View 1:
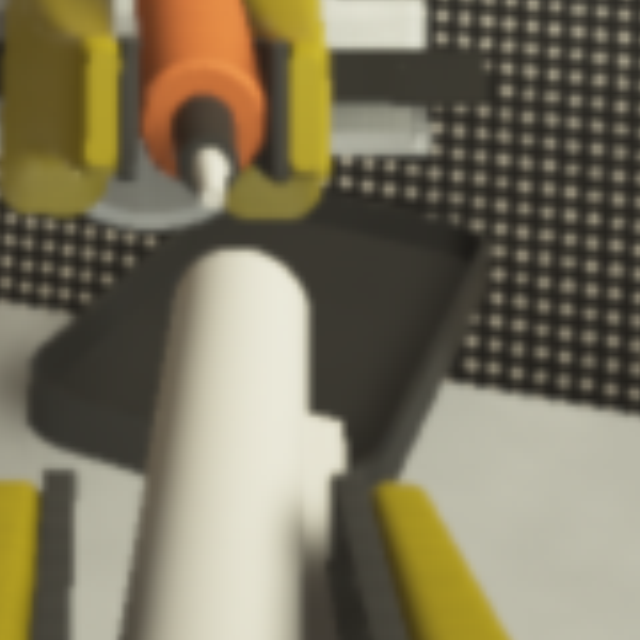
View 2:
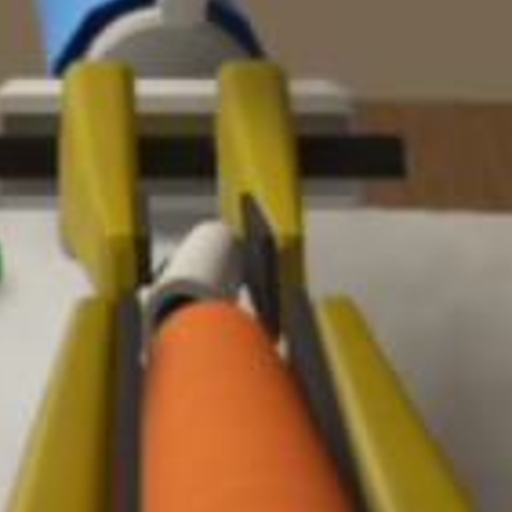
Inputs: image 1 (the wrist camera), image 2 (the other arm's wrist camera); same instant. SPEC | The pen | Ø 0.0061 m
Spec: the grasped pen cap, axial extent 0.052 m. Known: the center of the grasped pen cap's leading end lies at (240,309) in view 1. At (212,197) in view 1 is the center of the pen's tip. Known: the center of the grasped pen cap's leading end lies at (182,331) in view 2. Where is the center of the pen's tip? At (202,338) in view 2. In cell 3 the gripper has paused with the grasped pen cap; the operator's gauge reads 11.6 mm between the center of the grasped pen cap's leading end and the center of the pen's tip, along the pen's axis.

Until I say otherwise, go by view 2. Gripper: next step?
Swing the grasped pen cap's back end 7° left and 5° closer to the camera, pivoting on its leading end. Move the grasped pen cap 1.8 mm right and 2.1 mm closer to the camera. Then push it straight on.
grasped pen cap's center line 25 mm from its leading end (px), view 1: (214,599)
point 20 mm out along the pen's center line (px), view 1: (232,349)
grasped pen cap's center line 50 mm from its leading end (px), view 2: (214,260)
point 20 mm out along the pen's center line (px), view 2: (190,285)
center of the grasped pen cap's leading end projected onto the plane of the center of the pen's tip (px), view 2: (188,368)
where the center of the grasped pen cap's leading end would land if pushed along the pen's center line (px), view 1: (228,225)
